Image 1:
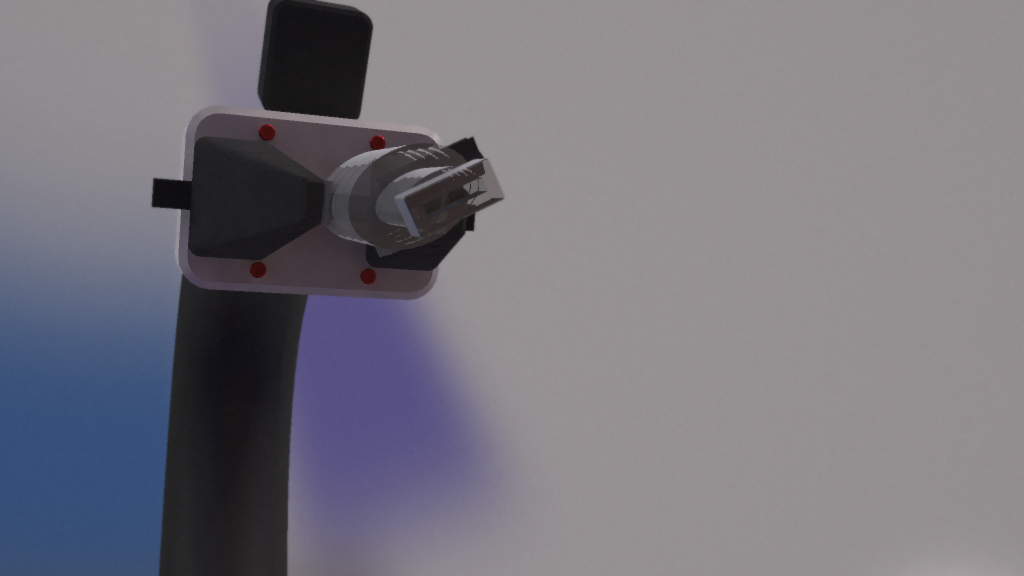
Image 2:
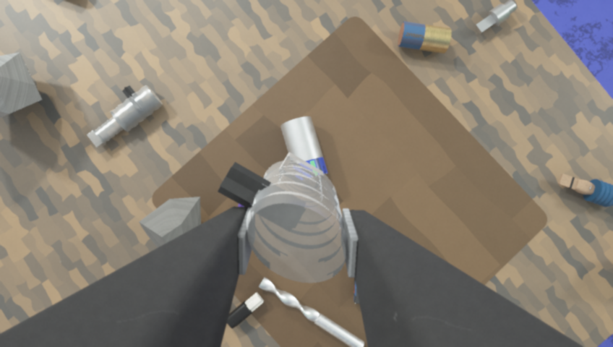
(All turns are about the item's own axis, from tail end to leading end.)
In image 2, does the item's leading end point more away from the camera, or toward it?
away

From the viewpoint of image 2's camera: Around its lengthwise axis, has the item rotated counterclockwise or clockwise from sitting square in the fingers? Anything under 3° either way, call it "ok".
clockwise
